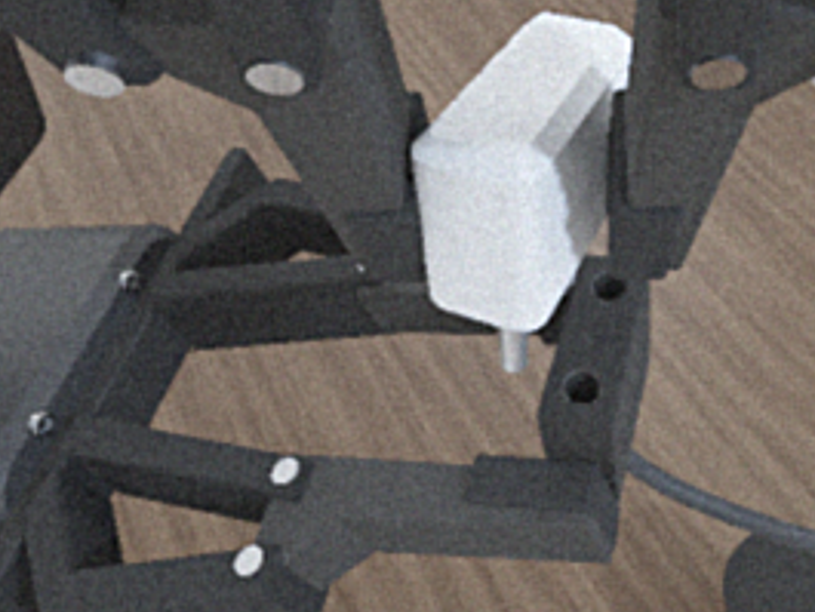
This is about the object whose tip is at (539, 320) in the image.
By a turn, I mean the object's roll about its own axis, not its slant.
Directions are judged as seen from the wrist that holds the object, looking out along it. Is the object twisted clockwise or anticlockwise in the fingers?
Clockwise
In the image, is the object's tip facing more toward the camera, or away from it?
Away
